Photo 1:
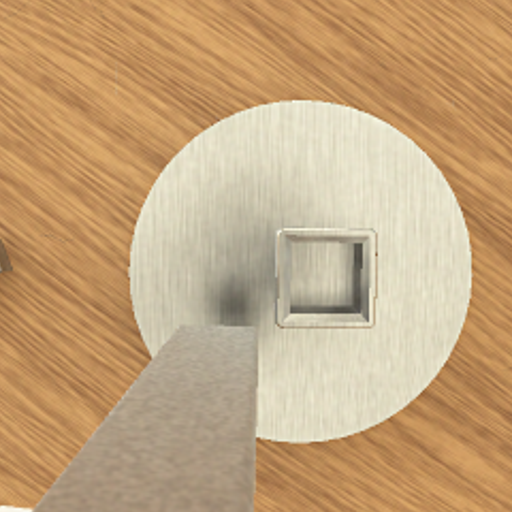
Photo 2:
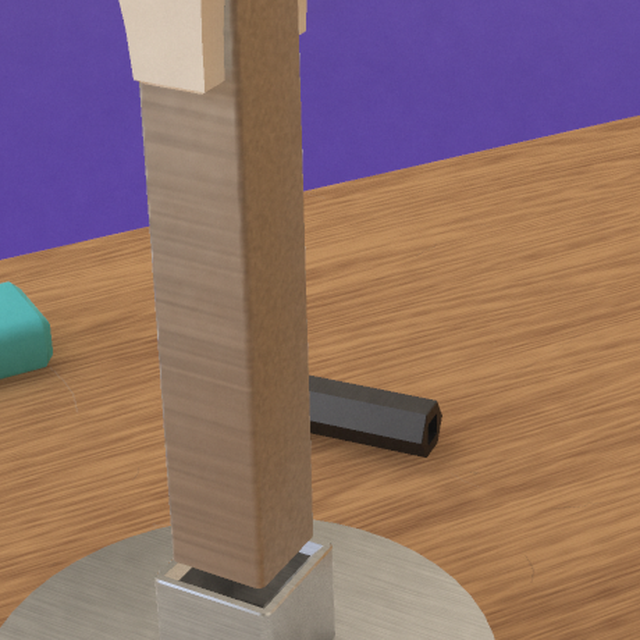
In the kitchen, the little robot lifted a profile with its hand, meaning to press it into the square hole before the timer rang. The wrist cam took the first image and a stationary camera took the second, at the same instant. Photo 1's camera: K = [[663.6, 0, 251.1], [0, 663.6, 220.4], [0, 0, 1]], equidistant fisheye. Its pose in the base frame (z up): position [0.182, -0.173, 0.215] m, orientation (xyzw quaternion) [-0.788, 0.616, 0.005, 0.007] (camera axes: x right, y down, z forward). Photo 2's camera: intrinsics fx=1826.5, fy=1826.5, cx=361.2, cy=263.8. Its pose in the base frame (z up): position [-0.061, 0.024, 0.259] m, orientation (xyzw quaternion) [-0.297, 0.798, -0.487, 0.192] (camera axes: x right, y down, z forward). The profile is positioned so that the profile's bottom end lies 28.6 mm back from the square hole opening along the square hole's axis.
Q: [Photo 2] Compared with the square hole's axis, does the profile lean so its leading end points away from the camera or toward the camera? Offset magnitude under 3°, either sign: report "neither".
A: neither
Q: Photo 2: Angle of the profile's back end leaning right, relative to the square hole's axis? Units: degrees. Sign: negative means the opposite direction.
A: 0.3
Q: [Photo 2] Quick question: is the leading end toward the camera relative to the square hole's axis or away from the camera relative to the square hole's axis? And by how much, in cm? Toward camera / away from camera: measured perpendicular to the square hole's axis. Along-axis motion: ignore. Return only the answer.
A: 3.50 cm toward
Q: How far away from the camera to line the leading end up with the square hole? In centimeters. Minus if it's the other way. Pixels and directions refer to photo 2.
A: 3.50
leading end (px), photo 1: (216, 365)
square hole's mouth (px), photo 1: (327, 278)
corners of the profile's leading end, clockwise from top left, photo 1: (176, 324), (258, 326), (257, 406), (176, 403)
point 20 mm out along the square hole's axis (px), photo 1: (334, 285)
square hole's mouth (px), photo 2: (244, 560)
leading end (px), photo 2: (243, 546)
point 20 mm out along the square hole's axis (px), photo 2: (239, 481)
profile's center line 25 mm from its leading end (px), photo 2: (238, 433)
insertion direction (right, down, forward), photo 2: [0.02, 0.89, 0.45]
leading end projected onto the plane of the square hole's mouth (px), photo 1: (223, 344)
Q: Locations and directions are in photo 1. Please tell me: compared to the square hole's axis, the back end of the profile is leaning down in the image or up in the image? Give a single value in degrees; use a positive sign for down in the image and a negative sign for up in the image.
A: 0.4
